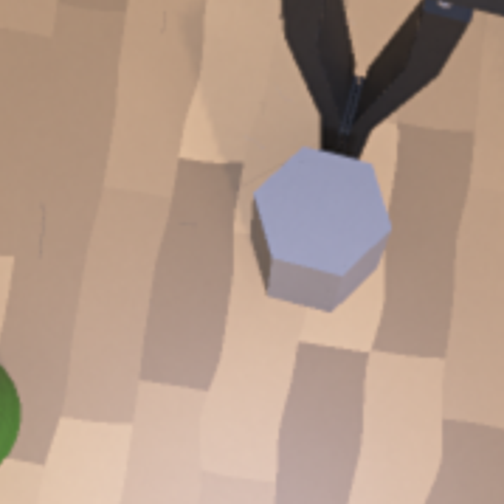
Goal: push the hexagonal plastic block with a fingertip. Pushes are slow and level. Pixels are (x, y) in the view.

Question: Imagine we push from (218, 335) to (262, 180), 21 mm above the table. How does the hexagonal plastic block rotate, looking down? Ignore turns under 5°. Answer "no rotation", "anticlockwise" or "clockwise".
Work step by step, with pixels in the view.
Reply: In the view, it goes mostly up.
The center of mass is at (317, 232). Projected to the push's height, it's at (318, 228).
The push's line passes left of the center of mass.
Pushing up, left of the center of mass, turns it clockwise.
Answer: clockwise
